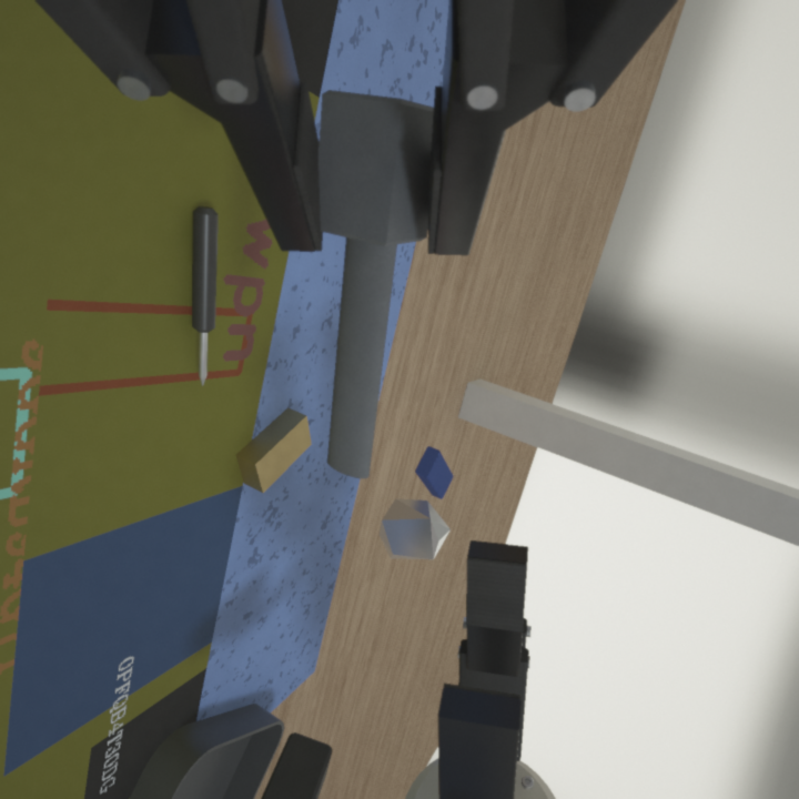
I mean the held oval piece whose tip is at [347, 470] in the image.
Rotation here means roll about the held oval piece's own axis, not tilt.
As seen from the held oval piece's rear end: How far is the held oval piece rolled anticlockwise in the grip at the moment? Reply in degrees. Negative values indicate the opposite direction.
-28
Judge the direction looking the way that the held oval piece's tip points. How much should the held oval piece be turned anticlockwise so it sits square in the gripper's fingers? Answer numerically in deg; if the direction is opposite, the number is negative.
28
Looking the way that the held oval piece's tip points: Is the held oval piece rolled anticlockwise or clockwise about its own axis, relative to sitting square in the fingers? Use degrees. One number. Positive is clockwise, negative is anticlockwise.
28
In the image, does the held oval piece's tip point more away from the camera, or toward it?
away
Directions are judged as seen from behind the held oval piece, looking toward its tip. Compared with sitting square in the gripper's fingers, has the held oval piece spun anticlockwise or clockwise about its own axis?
clockwise
